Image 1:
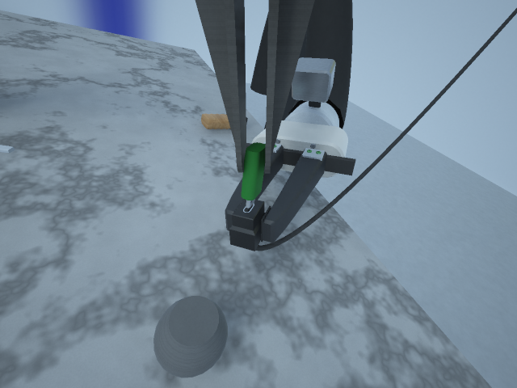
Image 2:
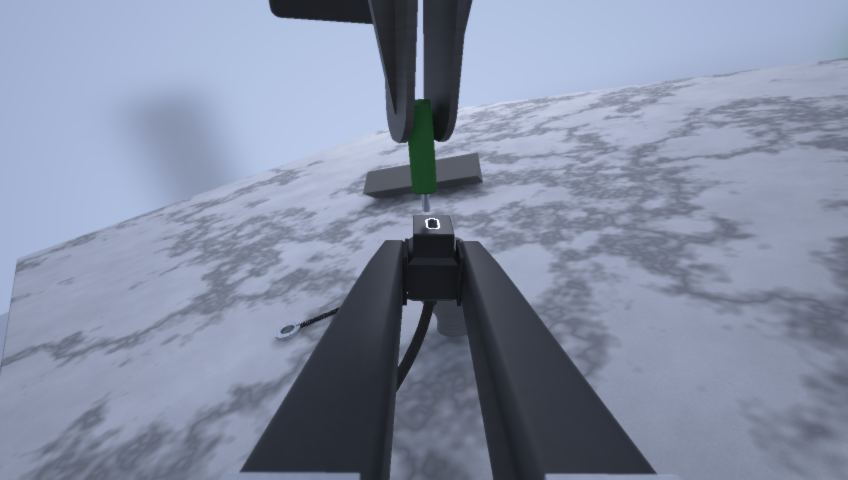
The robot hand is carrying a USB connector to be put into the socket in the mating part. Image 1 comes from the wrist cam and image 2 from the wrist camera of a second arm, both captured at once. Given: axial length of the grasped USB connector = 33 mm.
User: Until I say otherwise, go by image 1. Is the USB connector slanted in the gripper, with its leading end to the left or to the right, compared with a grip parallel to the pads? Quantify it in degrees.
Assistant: left, 6°

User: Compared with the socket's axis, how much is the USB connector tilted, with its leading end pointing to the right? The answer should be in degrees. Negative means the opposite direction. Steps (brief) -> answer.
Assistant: Leading end at [250, 204]
30 mm back along its center line: [255, 153]
If it were straight, that would be at [249, 153]
The difference has a component of 6.6 px to the right
At about 2.06 px/mm, that's 6.6 / 2.06 = 3.2 mm
Its tail end leans asin(3.2 / 30) = 6° that way, so its leading end points to the left
Answer: -6

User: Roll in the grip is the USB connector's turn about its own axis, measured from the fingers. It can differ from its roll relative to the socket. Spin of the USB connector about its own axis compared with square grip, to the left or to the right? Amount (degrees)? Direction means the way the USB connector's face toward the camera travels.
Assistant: left, 19°

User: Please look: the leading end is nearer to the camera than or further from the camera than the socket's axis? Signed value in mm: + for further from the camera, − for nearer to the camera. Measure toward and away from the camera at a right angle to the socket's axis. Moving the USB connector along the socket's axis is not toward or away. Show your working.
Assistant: Image 1: leading end at [250, 204], socket at [248, 207]
Image 2: leading end at [426, 207], socket at [432, 223]
Let g be the gap along the axis, d the offset away from image 1's camera, and s the offset to the right in image 1
s ≈ 0.8 mm
In image 1 it looks 1.7 mm out along the axis: 0.81 g + 0.59 d = 1.7
In image 2 it looks 5.3 mm out along the axis: 0.94 g - 0.31 d - 0.15 s = 5.3
Solving: g = 4.6 mm, d = -3.5 mm
Answer: -3.5

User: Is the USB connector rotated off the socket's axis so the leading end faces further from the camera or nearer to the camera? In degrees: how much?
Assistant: nearer, 1°

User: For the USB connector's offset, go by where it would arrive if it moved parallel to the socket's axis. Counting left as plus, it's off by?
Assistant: -0.8 mm

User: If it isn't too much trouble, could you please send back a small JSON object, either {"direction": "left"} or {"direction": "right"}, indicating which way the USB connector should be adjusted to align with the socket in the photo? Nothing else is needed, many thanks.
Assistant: {"direction": "left"}
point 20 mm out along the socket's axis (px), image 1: [248, 177]
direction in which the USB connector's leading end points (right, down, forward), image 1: [-0.11, 0.85, 0.52]
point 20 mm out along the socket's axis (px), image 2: [434, 163]
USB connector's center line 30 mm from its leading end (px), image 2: [419, 114]
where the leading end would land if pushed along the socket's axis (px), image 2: [426, 220]
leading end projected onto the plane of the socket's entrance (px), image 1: [250, 211]
